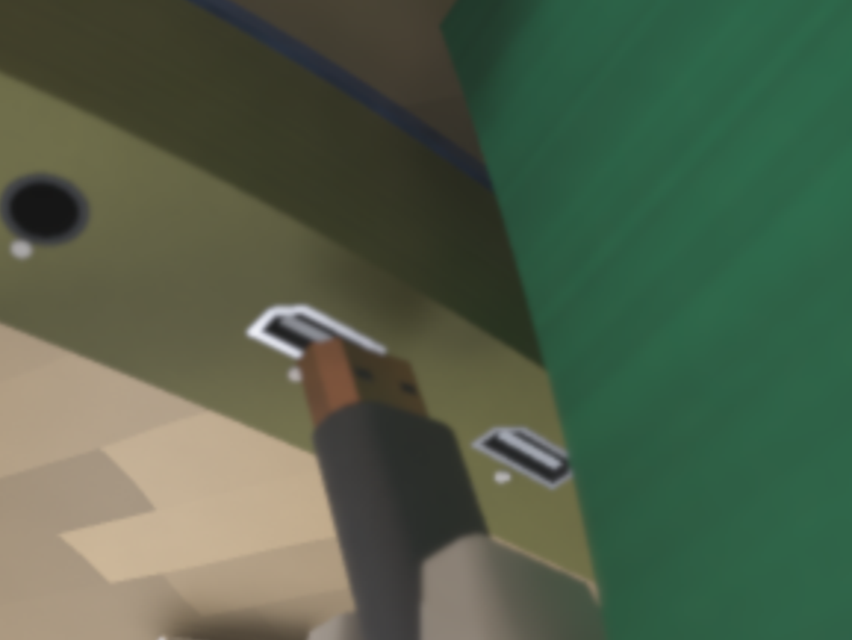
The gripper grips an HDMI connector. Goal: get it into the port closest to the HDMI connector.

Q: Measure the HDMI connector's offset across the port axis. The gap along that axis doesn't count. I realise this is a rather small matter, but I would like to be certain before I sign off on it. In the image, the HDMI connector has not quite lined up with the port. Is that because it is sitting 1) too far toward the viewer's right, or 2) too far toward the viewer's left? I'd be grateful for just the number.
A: 1
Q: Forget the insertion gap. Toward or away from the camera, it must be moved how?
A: Away from the camera
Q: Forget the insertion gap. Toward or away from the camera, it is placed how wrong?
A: Too much toward the camera
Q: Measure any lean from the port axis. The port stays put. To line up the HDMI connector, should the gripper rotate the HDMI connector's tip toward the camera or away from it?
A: Rotate the tip 7° away from the camera.
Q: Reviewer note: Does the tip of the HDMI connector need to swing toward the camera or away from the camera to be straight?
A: The tip needs to swing 7° away from the camera.
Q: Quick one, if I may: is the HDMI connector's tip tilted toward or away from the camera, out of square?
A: Toward
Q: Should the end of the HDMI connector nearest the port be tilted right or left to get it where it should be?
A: right
